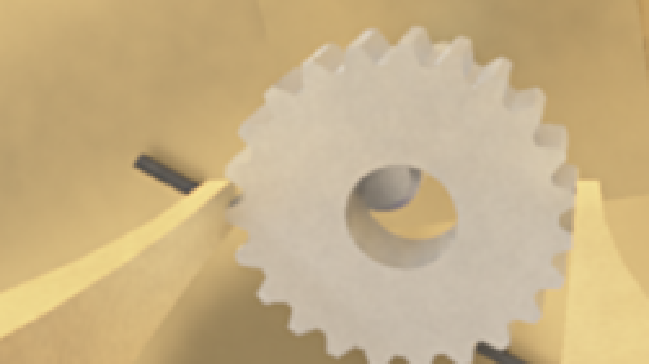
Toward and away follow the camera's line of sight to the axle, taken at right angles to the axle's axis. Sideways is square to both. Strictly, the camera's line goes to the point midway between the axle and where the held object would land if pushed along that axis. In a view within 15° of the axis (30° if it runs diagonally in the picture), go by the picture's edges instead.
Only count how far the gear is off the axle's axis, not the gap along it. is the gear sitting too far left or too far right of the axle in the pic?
too far right
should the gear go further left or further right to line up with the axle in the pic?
further left
